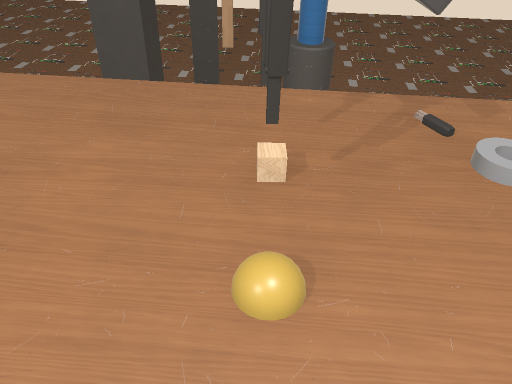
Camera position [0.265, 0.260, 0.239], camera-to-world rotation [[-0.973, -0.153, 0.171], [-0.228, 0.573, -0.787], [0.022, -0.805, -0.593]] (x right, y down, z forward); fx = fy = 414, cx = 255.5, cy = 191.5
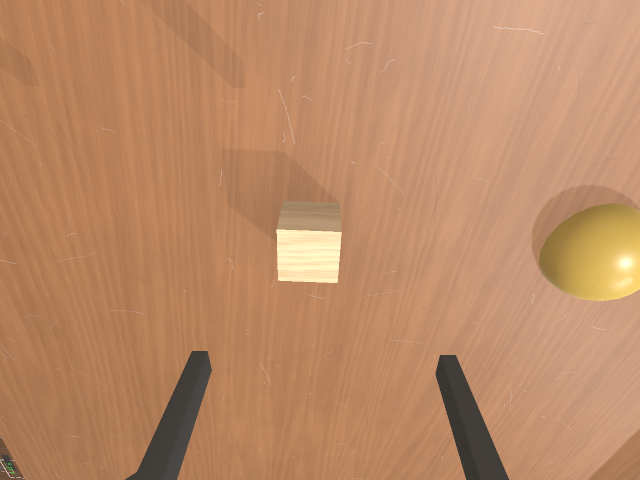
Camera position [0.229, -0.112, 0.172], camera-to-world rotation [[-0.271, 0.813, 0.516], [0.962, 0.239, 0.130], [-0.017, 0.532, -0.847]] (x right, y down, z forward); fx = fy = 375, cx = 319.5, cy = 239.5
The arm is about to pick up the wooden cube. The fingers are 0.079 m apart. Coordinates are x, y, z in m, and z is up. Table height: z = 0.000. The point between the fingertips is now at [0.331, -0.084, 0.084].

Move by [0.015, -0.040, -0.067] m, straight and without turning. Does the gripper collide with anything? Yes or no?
Yes

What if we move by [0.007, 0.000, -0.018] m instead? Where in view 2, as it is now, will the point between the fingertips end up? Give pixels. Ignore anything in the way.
[318, 338]

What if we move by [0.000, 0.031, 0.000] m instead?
[406, 379]

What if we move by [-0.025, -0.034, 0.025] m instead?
[214, 352]

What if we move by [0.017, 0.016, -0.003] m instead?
[350, 393]

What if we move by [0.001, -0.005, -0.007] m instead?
[310, 346]

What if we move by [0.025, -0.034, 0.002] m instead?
[216, 392]

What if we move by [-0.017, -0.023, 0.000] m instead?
[268, 313]
